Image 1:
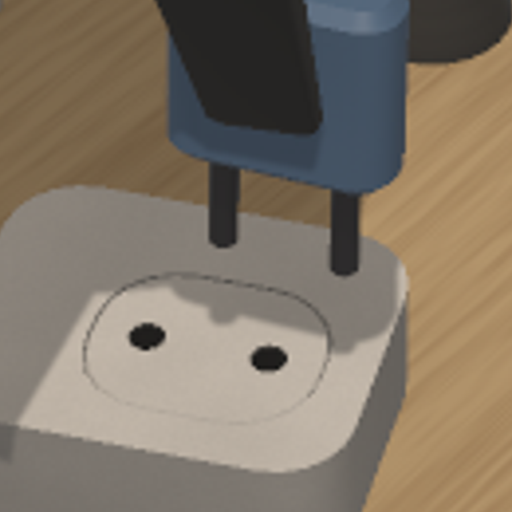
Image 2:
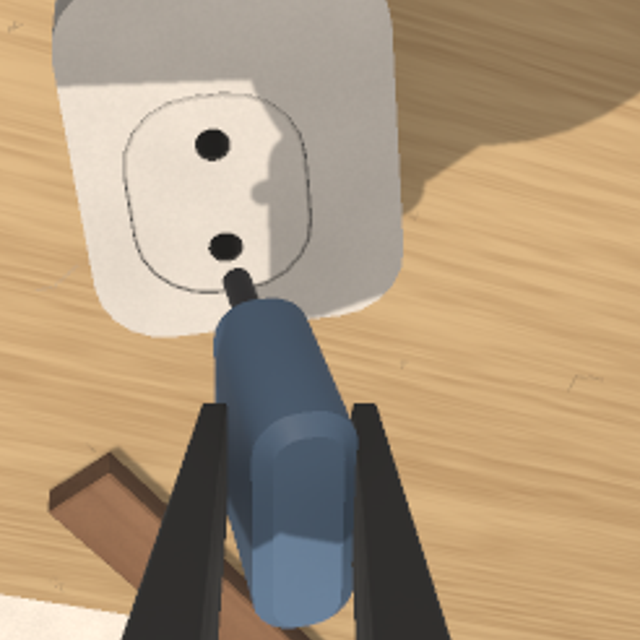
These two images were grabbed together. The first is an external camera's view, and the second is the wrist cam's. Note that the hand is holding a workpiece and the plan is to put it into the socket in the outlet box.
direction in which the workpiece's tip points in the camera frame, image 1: [-0.07, 0.88, 0.48]

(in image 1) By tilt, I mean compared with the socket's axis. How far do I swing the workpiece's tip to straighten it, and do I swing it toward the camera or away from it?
7°, away from the camera

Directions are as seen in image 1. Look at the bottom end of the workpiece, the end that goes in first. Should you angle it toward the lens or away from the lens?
away
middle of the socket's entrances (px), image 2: [219, 197]
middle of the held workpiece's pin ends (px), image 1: [283, 255]

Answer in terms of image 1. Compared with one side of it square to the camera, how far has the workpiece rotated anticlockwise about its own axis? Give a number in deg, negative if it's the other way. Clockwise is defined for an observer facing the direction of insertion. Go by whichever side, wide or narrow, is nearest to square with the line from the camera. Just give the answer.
-21
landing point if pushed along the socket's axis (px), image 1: [284, 361]
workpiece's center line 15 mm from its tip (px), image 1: [285, 172]
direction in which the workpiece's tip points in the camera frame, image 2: [-0.26, -0.50, 0.83]
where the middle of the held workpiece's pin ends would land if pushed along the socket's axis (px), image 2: [228, 259]

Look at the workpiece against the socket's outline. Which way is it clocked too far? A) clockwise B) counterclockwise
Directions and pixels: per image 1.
A

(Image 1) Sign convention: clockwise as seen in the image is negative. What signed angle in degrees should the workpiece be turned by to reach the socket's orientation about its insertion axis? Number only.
5

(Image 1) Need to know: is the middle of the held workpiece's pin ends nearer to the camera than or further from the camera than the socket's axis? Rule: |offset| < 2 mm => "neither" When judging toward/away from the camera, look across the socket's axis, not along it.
nearer

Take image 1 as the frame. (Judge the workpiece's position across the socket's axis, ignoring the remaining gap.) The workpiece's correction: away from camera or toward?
Away from the camera.
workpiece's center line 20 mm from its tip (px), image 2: [262, 405]
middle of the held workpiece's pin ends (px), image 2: [237, 332]
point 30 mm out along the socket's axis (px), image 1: [204, 200]
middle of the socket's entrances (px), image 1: [207, 347]

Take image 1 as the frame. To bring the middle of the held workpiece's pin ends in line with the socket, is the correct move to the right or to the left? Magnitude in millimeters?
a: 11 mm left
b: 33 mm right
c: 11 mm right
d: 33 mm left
a

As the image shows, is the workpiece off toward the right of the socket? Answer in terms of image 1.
Yes
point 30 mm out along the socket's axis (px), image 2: [231, 296]

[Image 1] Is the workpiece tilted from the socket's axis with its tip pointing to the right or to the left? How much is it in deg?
1° left
